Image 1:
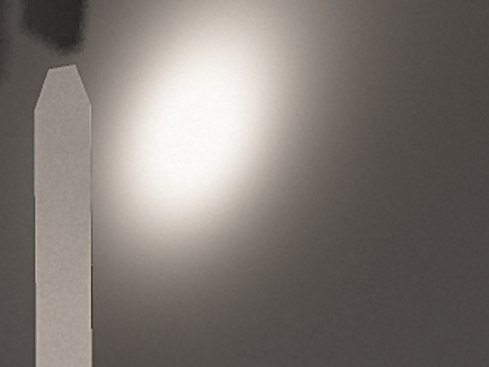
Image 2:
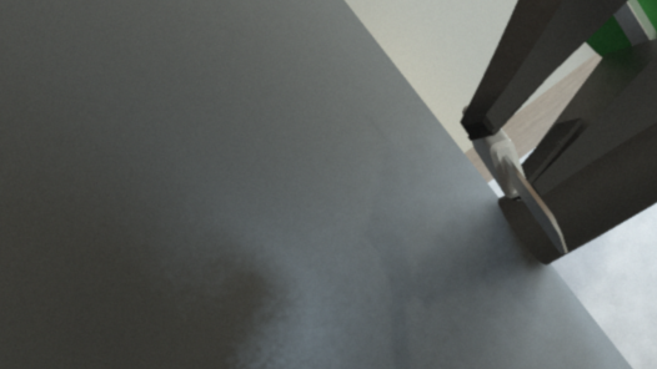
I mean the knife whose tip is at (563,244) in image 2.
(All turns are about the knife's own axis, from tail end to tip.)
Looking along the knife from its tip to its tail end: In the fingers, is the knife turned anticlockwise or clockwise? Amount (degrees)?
15 degrees clockwise
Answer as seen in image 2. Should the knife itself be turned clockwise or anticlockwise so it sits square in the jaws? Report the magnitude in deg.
15 degrees anticlockwise
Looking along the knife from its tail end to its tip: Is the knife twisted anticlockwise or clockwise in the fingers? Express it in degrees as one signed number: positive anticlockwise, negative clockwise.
15
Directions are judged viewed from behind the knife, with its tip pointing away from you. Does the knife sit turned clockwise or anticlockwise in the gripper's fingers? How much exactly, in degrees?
15 degrees anticlockwise
